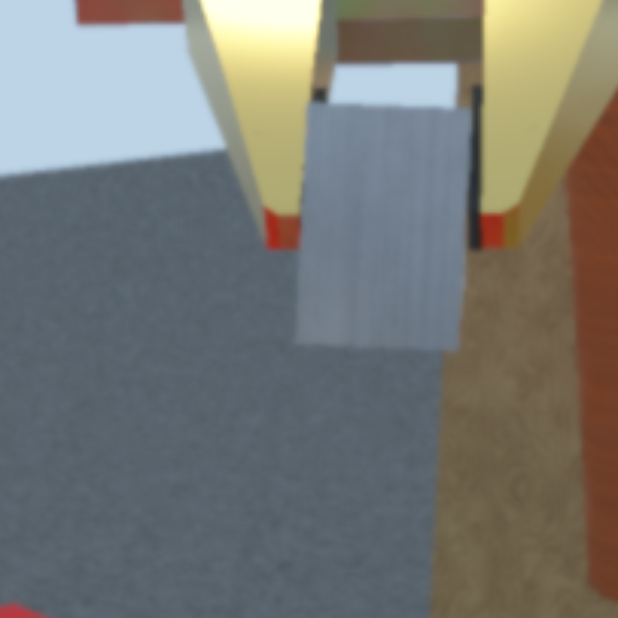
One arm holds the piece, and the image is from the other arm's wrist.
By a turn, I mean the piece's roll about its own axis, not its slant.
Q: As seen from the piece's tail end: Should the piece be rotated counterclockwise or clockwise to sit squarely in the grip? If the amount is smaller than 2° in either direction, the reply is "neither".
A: Clockwise
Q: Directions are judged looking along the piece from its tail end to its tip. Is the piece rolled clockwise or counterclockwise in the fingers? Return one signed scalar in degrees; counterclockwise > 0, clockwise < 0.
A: 3
